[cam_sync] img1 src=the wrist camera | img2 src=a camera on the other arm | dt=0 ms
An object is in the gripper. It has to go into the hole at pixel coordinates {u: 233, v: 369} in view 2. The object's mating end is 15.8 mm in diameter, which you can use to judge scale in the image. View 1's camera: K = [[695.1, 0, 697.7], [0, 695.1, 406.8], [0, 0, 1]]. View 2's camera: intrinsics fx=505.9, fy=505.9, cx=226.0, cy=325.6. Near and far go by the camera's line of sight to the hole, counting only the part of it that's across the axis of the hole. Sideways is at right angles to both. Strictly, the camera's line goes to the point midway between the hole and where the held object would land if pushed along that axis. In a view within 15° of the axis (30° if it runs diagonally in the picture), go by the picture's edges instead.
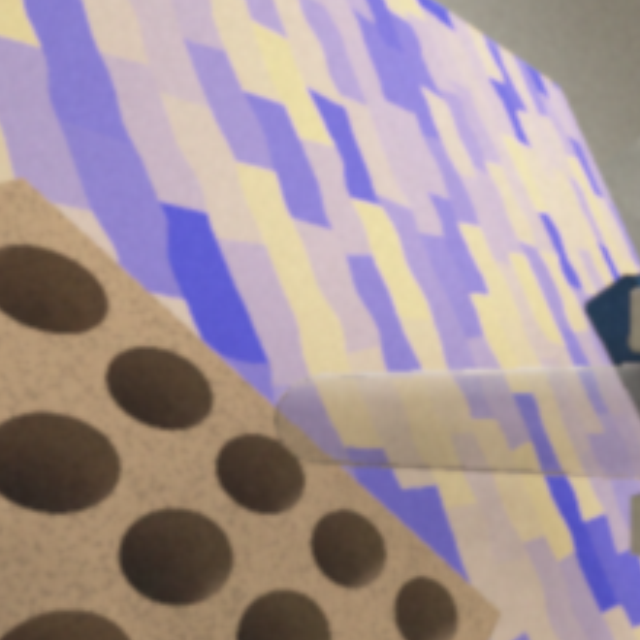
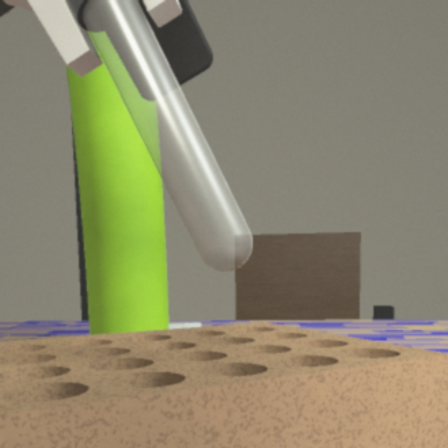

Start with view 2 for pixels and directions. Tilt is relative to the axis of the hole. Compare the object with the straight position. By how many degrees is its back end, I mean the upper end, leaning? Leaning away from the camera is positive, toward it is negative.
+4°
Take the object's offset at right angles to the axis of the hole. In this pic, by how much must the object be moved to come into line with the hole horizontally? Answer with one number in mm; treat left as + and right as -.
+1.3 mm
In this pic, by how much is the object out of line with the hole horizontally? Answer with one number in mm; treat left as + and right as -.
-1.3 mm
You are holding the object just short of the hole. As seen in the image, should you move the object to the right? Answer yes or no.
No
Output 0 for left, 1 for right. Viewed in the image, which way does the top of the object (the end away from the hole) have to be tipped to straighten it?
1
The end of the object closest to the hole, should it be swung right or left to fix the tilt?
It should be swung left.
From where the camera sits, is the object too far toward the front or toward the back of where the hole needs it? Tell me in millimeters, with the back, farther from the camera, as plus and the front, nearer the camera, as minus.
+10.3 mm
